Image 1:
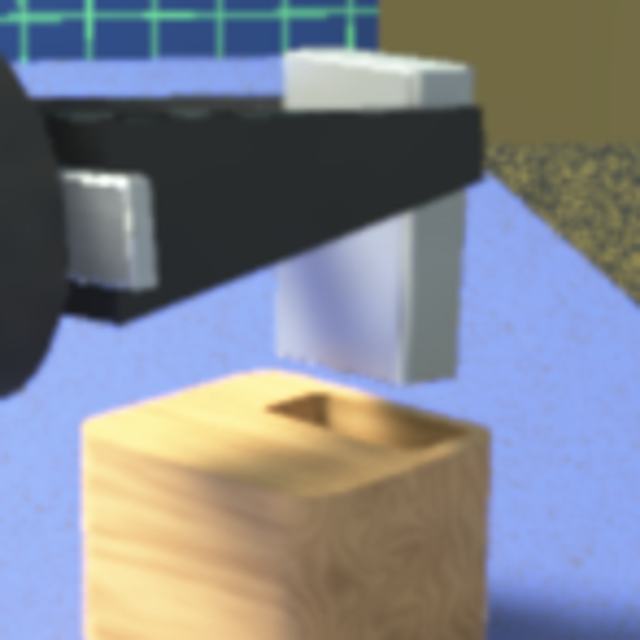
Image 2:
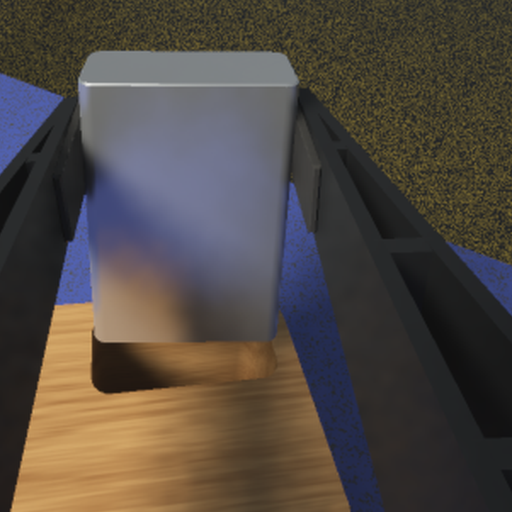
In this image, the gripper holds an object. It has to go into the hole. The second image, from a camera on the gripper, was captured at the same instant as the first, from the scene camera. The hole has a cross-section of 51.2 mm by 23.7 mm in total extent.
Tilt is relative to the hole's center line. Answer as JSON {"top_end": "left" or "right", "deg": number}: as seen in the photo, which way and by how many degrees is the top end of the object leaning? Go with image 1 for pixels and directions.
{"top_end": "right", "deg": 2}
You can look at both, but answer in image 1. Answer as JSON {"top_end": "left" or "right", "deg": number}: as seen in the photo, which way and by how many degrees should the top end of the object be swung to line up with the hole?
{"top_end": "left", "deg": 2}
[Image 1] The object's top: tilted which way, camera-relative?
Away from the camera.
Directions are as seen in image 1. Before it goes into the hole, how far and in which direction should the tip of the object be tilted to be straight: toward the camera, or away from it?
5° away from the camera
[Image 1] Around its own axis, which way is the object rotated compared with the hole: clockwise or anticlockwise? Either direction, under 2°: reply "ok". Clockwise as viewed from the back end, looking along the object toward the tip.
Clockwise
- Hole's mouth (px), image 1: (364, 420)
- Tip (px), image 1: (364, 365)
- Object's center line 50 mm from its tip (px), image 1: (374, 156)
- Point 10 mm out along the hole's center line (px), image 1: (365, 380)
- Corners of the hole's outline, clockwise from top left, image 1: (254, 409), (318, 389), (478, 431), (414, 453)
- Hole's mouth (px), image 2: (183, 345)
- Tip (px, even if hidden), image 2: (185, 312)
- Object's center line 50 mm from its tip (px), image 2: (187, 153)
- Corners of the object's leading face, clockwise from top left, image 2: (104, 286), (266, 285), (276, 341), (94, 342)
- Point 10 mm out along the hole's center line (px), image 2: (184, 321)
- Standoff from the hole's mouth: 14 mm
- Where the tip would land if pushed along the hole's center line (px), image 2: (183, 346)
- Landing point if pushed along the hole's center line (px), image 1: (364, 420)
